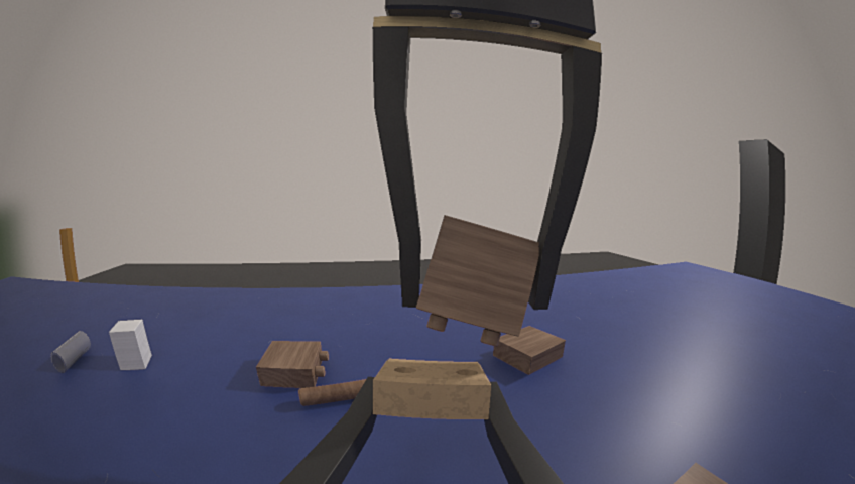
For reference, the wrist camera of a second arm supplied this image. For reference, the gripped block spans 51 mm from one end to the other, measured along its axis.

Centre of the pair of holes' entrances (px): (436, 371)
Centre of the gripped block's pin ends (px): (462, 337)
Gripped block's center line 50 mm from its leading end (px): (489, 235)
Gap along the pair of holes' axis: 1.3 cm
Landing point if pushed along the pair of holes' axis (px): (460, 363)
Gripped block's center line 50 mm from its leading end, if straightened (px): (465, 229)

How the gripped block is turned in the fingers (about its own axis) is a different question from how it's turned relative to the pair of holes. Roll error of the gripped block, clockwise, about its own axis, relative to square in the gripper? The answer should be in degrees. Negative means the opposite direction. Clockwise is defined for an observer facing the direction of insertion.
2

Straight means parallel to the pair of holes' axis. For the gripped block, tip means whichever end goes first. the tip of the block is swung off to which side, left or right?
left

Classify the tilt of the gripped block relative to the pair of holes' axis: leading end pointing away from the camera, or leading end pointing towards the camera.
Towards

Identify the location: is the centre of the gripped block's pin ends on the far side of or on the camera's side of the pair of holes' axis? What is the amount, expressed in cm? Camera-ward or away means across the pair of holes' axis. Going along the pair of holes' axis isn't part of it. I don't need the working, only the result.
Far side, 1.6 cm

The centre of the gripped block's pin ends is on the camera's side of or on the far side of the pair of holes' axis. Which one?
Far side
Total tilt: 15°
